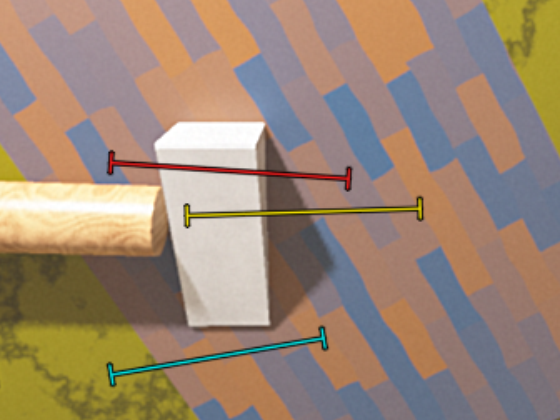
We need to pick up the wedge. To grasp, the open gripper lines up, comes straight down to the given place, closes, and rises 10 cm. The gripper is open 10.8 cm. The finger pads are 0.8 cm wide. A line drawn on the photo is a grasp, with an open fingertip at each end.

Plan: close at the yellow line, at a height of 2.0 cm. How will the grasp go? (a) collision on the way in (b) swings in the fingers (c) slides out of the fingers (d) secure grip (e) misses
a
